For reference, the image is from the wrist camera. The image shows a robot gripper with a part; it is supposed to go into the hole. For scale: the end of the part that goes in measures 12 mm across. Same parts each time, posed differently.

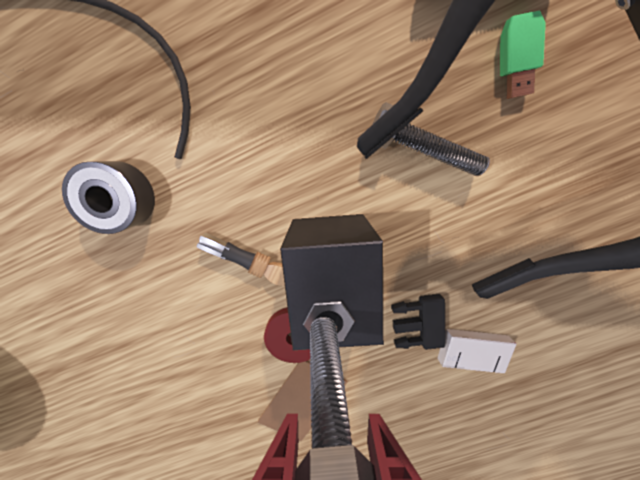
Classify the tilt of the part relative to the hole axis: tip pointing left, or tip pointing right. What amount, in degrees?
left, 2°
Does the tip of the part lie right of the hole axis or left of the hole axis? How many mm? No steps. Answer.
left, 3 mm
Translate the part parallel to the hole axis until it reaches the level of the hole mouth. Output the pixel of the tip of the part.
(323, 322)

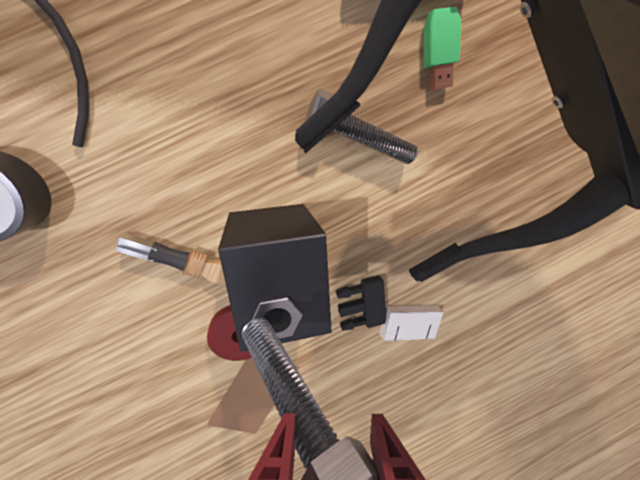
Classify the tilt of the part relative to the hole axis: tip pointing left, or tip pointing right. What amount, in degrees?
left, 19°
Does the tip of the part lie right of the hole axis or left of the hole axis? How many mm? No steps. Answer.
left, 9 mm
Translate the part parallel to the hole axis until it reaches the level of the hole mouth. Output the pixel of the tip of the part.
(255, 318)

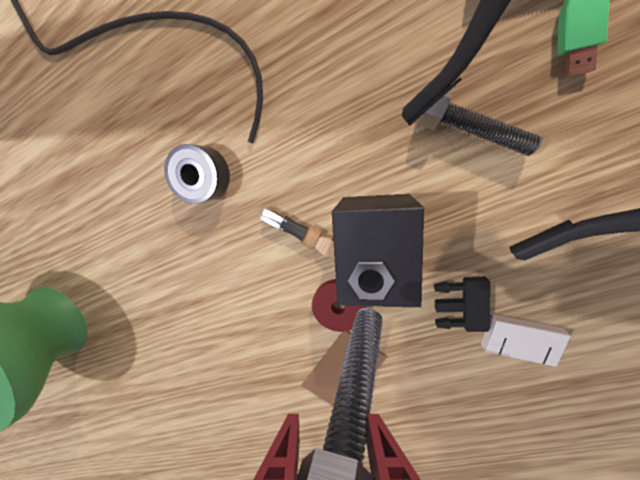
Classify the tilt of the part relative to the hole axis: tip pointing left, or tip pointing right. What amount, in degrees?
right, 7°
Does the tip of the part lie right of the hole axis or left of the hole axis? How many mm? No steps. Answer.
0 mm
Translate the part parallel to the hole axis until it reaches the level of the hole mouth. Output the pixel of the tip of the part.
(369, 289)

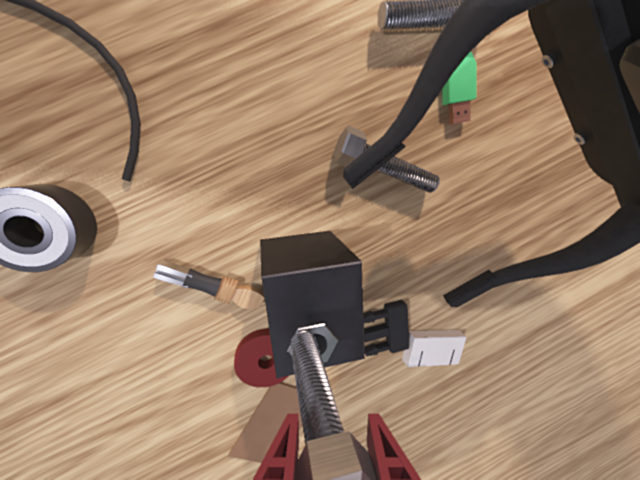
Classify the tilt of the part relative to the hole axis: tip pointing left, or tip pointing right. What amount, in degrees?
right, 1°
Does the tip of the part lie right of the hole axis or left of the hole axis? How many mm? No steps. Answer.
left, 4 mm
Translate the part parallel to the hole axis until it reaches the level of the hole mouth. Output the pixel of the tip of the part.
(302, 341)

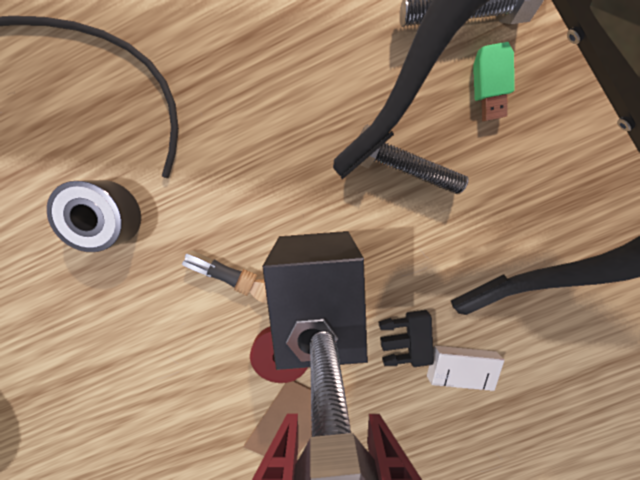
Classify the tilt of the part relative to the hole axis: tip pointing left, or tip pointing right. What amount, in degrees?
left, 1°
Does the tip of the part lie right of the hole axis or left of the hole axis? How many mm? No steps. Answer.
right, 5 mm
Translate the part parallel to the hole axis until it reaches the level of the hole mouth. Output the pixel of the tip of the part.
(323, 341)

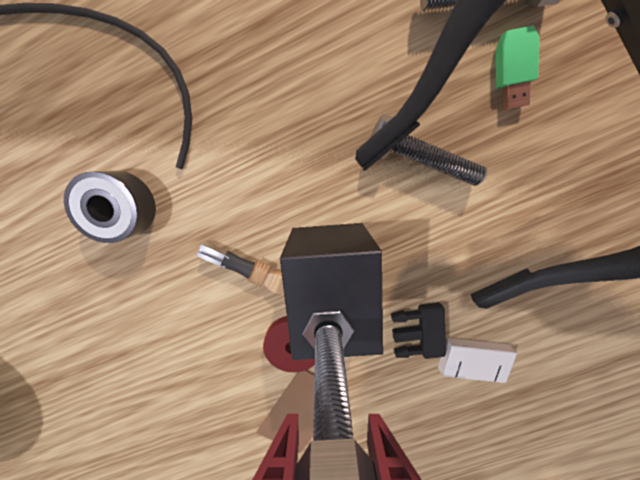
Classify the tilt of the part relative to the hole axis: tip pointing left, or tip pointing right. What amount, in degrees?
0°
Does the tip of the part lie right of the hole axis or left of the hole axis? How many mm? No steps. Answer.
0 mm
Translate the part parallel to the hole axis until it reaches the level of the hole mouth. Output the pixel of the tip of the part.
(328, 333)

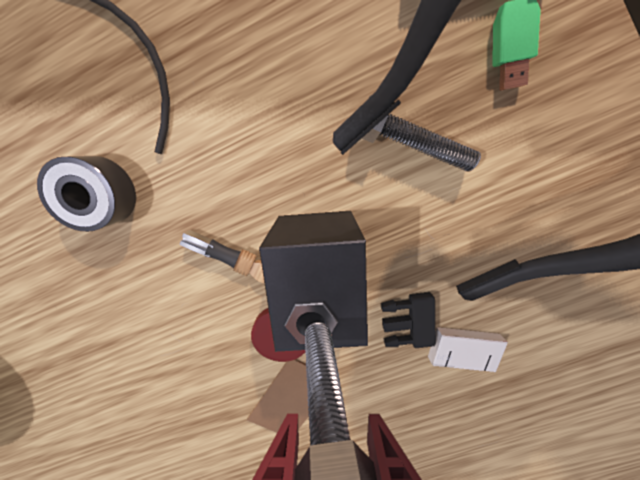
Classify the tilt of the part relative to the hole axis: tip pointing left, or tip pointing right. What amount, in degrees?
left, 5°
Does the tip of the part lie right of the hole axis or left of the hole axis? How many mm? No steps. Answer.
right, 3 mm
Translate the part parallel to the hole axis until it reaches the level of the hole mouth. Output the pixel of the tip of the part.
(317, 332)

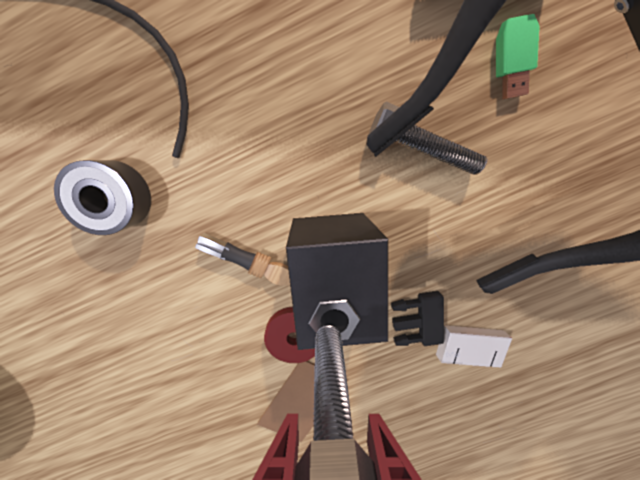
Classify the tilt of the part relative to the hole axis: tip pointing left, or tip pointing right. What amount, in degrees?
right, 2°
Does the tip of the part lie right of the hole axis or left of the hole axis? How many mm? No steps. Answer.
left, 4 mm
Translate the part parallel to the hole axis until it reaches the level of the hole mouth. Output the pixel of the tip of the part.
(327, 331)
